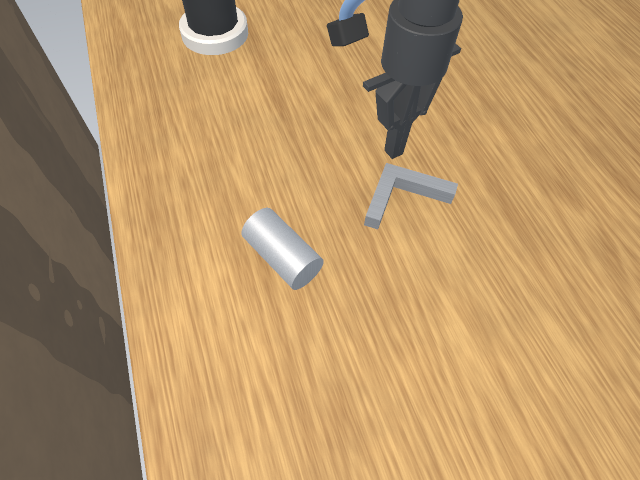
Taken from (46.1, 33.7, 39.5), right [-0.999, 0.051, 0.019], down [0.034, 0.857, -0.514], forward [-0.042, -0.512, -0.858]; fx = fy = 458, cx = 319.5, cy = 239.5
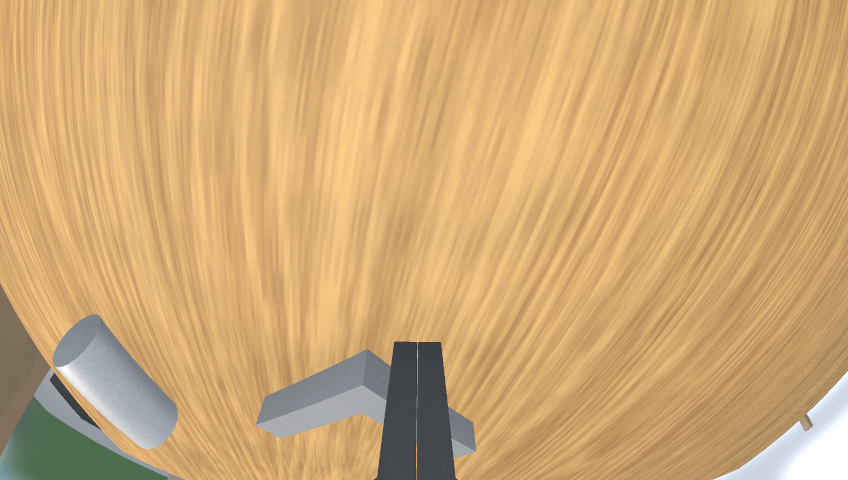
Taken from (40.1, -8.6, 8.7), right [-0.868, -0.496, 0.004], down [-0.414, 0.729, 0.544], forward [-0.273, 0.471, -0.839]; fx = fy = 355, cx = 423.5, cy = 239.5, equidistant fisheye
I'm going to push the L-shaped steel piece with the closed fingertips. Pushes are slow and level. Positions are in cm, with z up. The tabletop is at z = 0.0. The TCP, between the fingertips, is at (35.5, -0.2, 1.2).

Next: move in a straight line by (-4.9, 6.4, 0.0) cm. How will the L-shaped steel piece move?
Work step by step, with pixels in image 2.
The push goes from (417, 356) to (440, 448).
In image 2, it goes mostly down.
The center of mass is at (367, 411). Projected to the push's height, it's at (366, 417).
The push's line passes right of the center of mass.
Pushing down, right of the center of mass, turns it clockwise.
Answer: It slides, and turns clockwise by about 20° (seen from above).

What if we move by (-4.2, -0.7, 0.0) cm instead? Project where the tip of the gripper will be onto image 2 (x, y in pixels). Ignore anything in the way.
(523, 377)
